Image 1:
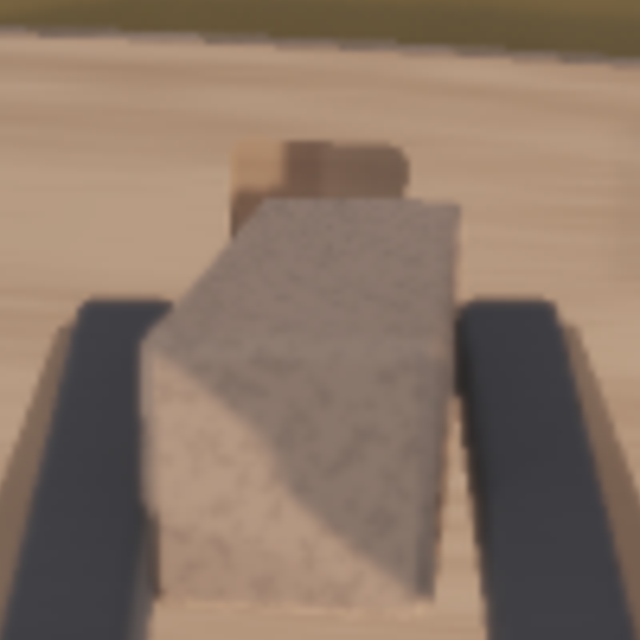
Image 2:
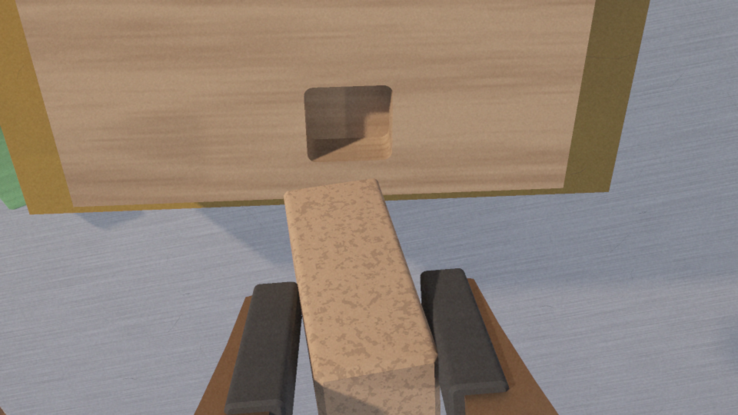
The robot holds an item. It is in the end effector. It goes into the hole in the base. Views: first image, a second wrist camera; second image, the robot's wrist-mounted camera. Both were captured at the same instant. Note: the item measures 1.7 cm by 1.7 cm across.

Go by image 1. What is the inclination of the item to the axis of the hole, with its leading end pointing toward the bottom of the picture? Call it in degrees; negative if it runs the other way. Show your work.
Leading end at (363, 295)
30 mm back along its center line: (320, 401)
If it were straight, that would be at (375, 383)
The difference has a component of 19.0 px toward the bottom of the picture
At about 14.62 px/mm, that's 19.0 / 14.62 = 1.3 mm
Its rear end leans asin(1.3 / 30) = 2° that way, so its leading end points toward the top of the picture
Answer: -2

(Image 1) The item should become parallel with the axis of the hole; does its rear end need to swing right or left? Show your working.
Leading end at (363, 295)
30 mm back along its center line: (320, 401)
If it were straight, that would be at (375, 383)
The difference has a component of 55.1 px left
At about 15.13 px/mm, that's 55.1 / 15.13 = 3.6 mm
Its rear end leans asin(3.6 / 30) = 7° that way, so its leading end points right
Answer: right

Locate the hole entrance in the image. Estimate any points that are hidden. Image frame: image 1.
(316, 230)

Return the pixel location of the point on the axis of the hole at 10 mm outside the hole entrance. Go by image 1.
(315, 246)

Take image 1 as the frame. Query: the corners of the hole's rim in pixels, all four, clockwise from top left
(230, 137), (410, 146), (399, 322), (223, 313)

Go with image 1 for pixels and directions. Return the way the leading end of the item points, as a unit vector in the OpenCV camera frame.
[0.12, -0.22, 0.97]

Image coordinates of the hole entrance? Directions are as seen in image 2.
(349, 124)

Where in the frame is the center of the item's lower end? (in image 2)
(334, 220)

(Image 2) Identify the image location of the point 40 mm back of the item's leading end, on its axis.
(373, 379)

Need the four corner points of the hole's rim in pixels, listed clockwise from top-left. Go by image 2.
(303, 87), (393, 84), (392, 159), (307, 162)

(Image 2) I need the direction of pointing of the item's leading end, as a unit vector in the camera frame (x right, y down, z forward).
[-0.18, -0.56, 0.81]

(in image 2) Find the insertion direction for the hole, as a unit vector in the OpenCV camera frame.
[-0.06, -0.60, 0.79]

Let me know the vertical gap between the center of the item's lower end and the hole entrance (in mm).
33.4 mm

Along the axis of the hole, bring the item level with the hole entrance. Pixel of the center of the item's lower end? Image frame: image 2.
(330, 124)

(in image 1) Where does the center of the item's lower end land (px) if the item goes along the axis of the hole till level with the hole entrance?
(354, 234)

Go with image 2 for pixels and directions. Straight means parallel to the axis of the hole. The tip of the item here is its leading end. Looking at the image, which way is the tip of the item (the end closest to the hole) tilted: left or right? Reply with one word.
left

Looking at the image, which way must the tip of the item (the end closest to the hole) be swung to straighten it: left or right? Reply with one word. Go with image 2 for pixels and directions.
right

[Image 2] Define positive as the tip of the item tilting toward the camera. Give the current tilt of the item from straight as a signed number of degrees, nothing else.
-3

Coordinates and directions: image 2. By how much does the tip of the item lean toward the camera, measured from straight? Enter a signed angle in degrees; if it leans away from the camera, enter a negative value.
-3°
